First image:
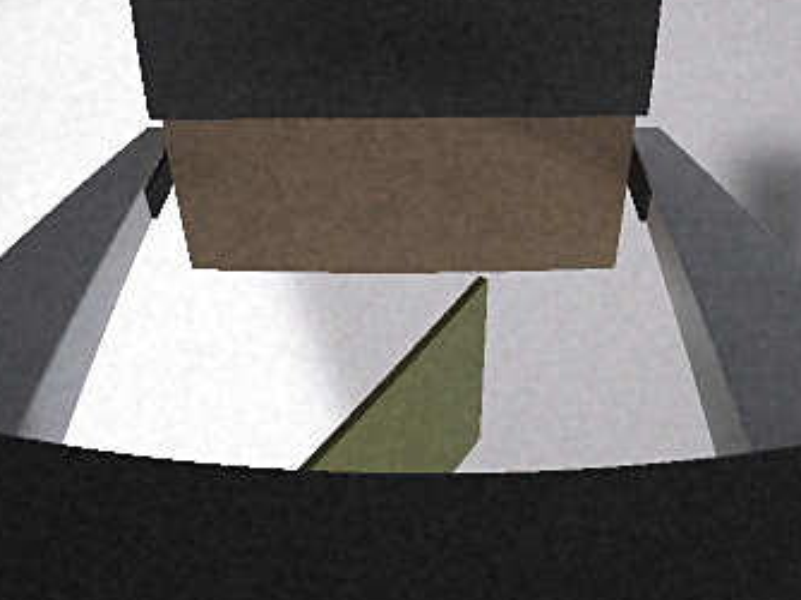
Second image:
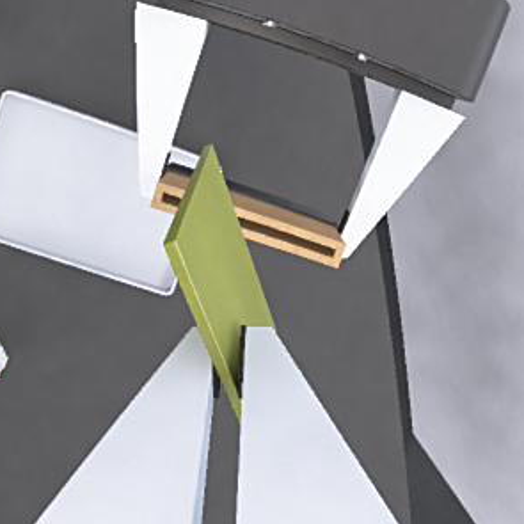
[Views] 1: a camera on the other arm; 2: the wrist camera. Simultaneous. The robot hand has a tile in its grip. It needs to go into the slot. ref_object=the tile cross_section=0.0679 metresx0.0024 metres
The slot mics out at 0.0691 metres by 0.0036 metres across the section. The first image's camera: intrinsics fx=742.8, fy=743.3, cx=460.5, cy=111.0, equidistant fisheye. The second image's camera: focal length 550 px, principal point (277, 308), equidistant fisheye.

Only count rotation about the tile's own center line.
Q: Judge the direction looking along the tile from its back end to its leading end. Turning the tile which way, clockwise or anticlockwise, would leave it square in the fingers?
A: clockwise
